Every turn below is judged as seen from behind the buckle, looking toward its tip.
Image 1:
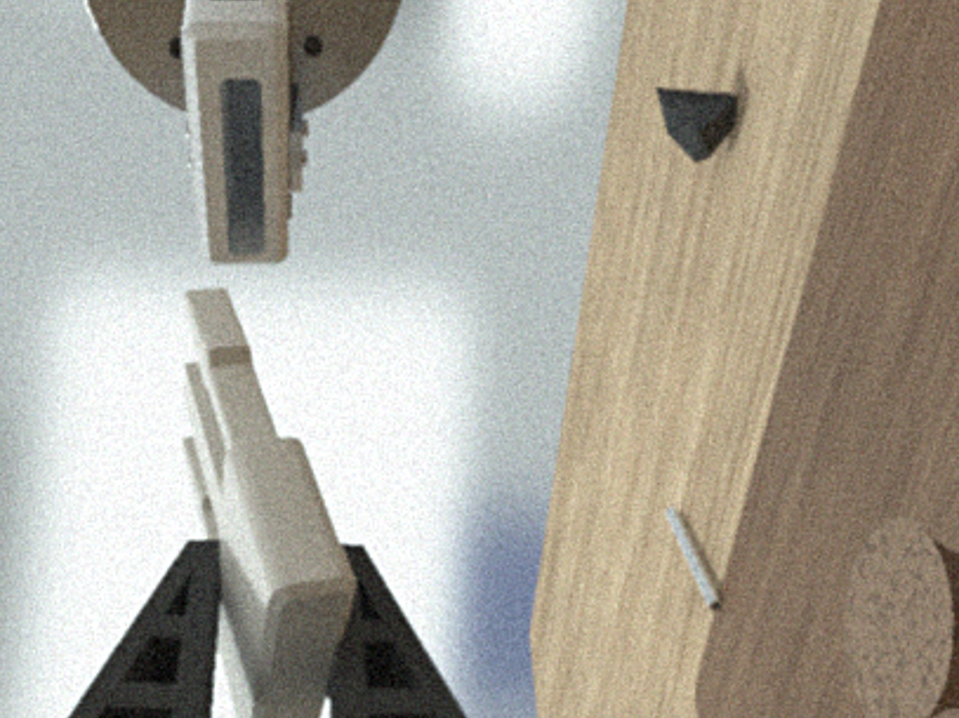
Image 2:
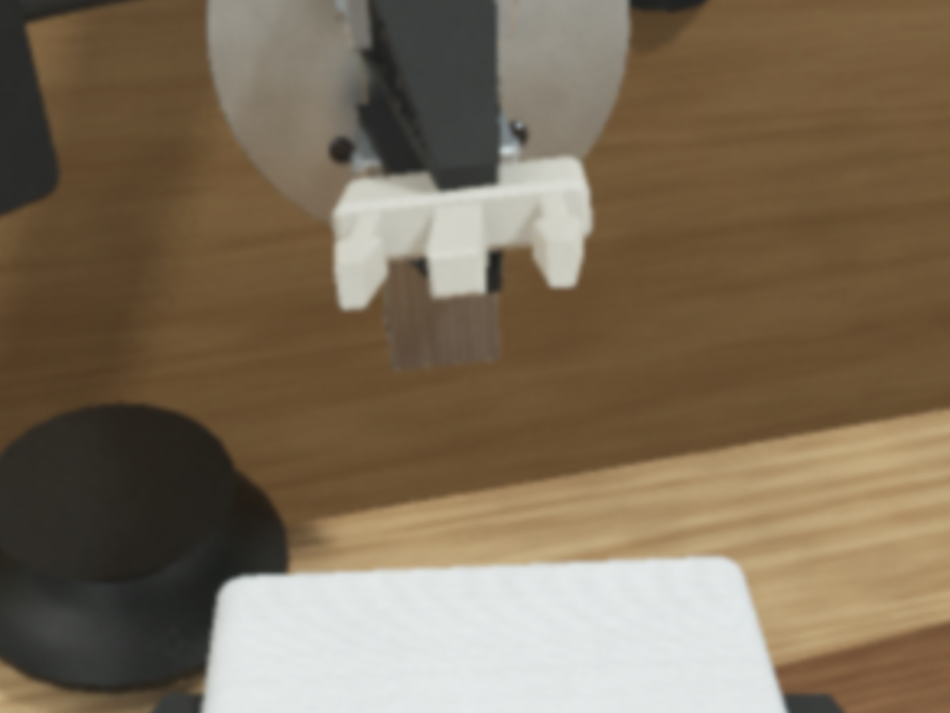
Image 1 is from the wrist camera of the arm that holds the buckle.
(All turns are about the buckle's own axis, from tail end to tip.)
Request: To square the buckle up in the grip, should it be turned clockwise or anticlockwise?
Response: anticlockwise
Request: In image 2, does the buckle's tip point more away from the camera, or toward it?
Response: toward
